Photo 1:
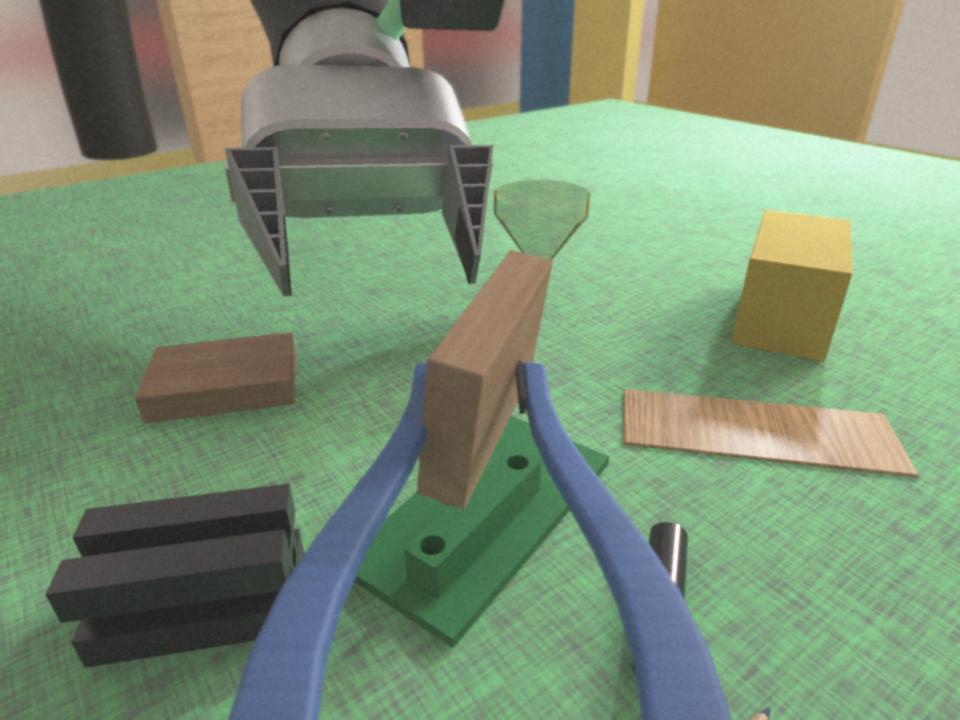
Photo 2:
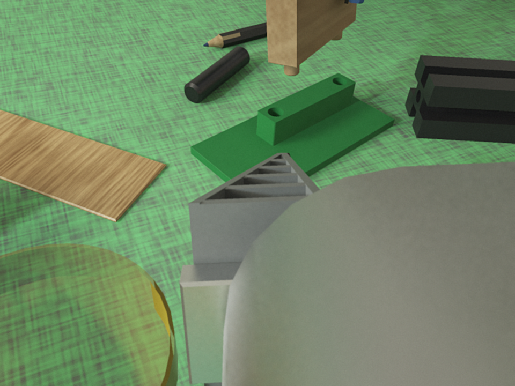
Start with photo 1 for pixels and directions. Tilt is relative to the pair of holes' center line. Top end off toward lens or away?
toward

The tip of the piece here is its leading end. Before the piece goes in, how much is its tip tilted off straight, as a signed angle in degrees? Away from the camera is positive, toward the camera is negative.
+5°

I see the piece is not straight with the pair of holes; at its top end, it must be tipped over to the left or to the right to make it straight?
It must be tipped to the left.

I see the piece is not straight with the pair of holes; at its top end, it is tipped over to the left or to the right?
It is tipped to the right.

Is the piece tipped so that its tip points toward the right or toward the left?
Its tip points toward the left.

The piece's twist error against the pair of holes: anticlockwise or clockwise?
The twist error is anticlockwise.

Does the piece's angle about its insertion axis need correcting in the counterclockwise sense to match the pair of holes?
No.

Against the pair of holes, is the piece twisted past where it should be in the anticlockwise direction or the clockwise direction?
anticlockwise

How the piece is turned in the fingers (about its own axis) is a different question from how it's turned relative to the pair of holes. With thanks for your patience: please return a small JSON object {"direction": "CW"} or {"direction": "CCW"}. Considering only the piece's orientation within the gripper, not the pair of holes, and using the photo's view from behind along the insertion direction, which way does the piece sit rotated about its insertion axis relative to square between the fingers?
{"direction": "CW"}

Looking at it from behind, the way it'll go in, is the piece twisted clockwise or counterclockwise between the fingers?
clockwise

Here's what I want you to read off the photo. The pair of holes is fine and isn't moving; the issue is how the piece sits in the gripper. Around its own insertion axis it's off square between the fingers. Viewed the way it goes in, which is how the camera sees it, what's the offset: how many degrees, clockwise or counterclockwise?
20 degrees clockwise
